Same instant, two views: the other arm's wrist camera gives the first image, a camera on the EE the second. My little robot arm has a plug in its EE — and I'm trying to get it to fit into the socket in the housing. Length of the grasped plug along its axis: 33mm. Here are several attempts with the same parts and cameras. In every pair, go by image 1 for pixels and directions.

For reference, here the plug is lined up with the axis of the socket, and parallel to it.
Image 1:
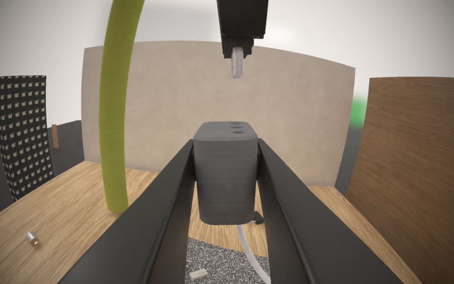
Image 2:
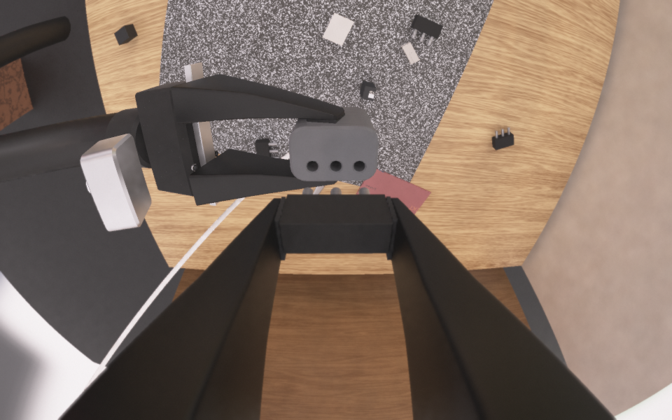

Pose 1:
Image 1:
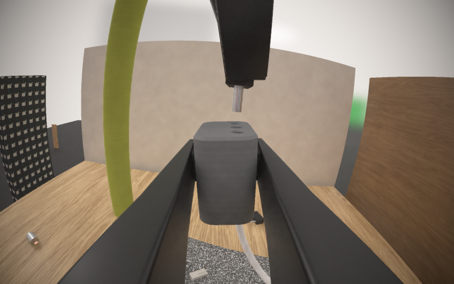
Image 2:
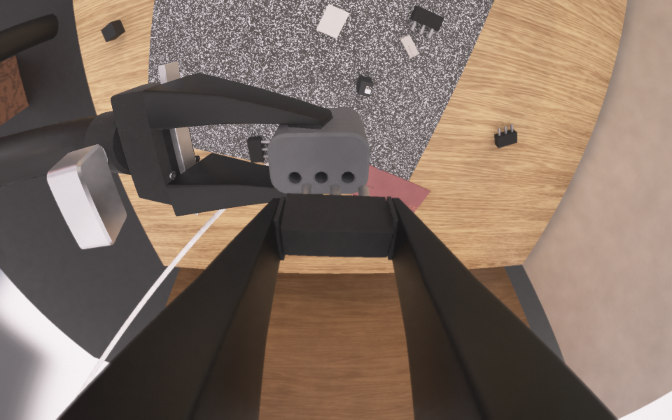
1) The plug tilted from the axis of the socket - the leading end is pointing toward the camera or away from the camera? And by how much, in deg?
Toward, 1 deg
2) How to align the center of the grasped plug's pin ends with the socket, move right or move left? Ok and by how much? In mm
Right, 0.1 mm
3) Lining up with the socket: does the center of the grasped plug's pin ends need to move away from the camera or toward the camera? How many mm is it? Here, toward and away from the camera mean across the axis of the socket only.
Toward, 6.1 mm
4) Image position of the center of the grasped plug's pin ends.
[236, 109]
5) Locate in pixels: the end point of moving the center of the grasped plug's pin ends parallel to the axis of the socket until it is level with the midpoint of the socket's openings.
[236, 125]
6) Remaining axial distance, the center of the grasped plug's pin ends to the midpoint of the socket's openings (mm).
8.6 mm

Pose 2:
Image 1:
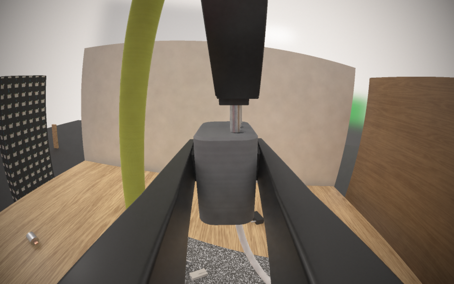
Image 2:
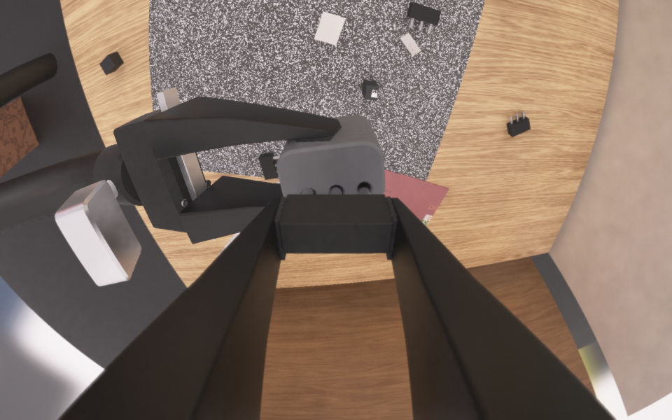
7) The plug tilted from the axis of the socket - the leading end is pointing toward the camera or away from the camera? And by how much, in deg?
0 deg
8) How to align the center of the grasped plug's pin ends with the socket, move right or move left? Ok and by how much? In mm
Right, 0.1 mm
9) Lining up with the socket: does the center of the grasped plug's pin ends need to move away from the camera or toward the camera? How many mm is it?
Away, 0.2 mm
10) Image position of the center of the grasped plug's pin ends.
[236, 126]
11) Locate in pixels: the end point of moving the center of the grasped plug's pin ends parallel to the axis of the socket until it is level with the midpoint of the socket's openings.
[236, 127]
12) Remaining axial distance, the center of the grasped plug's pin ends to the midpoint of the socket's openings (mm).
0.2 mm

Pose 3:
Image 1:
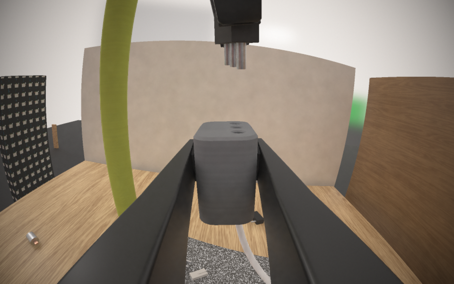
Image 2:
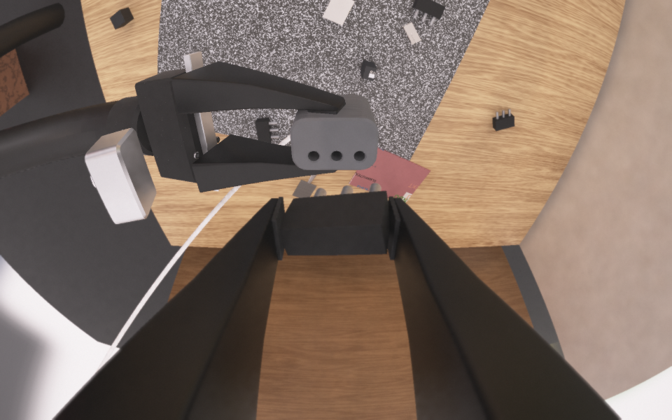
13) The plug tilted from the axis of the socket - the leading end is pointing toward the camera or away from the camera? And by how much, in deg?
Away, 13 deg
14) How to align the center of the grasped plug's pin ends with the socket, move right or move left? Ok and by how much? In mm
Right, 1.3 mm
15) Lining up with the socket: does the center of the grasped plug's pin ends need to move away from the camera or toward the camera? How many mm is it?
Toward, 4.6 mm
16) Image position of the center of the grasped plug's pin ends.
[234, 66]
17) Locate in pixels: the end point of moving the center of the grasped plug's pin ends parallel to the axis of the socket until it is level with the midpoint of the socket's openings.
[234, 125]
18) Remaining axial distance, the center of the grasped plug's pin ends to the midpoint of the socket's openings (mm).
32.7 mm

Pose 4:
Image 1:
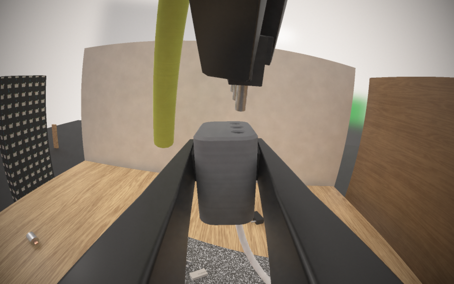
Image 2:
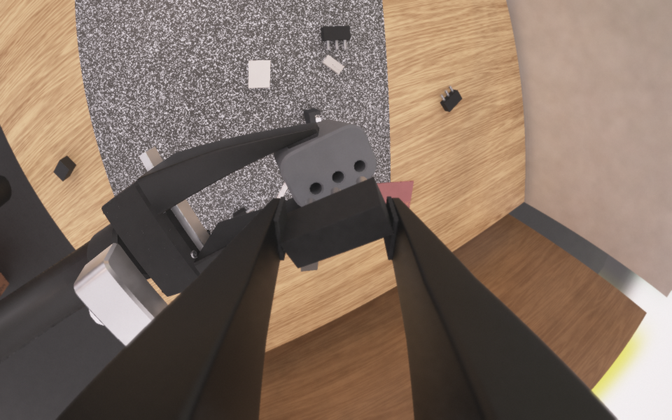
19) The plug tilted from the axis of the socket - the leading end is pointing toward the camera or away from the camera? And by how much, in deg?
Away, 19 deg
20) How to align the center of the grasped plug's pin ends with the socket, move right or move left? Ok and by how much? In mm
Left, 0.1 mm
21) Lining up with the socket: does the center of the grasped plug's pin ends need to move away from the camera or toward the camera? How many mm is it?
Away, 6.1 mm
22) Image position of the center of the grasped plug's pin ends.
[237, 99]
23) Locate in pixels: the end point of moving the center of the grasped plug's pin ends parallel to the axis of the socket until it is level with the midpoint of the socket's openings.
[237, 129]
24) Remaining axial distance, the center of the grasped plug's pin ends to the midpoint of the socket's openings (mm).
15.2 mm

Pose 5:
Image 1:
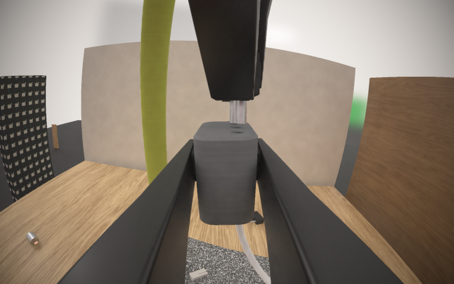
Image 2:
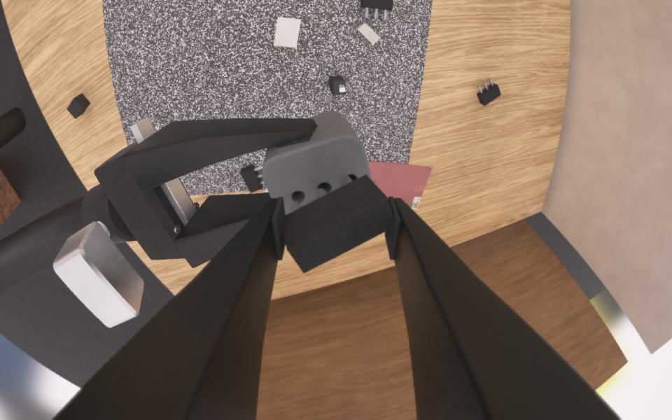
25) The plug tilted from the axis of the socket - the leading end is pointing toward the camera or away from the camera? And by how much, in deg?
Toward, 9 deg
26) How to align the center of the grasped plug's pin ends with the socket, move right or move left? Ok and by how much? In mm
Left, 0.1 mm
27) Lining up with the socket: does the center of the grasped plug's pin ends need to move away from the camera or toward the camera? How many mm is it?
Away, 2.0 mm
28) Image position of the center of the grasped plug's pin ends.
[237, 123]
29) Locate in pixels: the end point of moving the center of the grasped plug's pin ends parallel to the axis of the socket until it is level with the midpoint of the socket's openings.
[237, 127]
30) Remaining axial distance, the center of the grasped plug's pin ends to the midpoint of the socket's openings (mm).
2.3 mm
